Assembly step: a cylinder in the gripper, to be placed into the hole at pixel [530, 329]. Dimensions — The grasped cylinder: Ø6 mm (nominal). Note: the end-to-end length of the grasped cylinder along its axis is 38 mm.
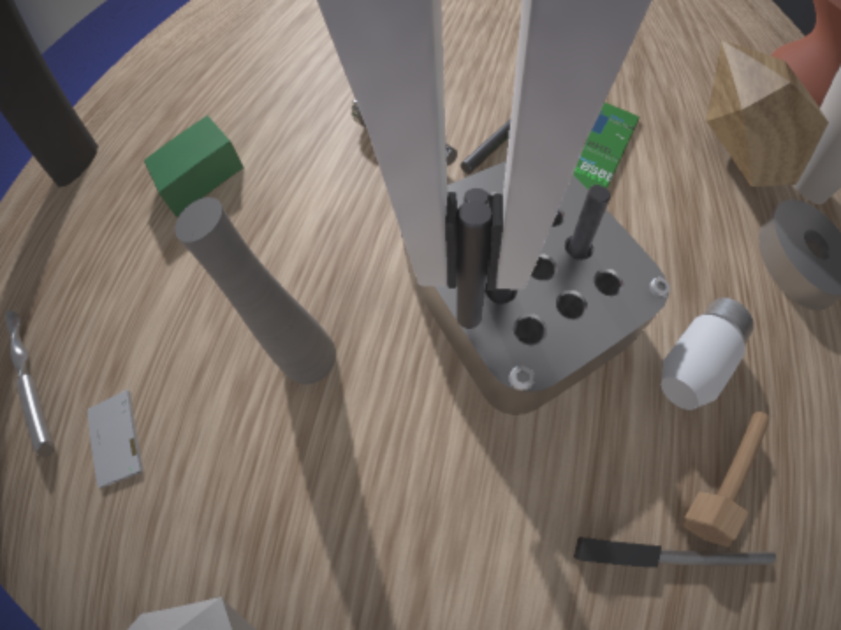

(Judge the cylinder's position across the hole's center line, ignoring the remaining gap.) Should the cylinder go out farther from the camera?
Yes
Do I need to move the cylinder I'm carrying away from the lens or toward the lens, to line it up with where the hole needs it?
I need to move it away from the lens.
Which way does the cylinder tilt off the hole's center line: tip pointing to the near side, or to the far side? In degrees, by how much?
1° to the near side
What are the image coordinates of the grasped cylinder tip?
(469, 318)
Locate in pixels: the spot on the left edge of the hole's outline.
(515, 326)
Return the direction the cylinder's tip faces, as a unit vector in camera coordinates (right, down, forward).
[-0.02, 0.52, 0.86]
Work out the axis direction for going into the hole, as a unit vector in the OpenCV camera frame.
[-0.01, 0.50, 0.87]
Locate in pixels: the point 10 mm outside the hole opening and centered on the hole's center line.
(536, 312)
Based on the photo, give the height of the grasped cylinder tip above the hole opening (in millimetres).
7.6
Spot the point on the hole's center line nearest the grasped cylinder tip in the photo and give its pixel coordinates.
(534, 316)
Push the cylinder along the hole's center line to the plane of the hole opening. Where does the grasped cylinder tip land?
(468, 331)
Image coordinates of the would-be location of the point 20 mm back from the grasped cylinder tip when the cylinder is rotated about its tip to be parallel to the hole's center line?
(470, 274)
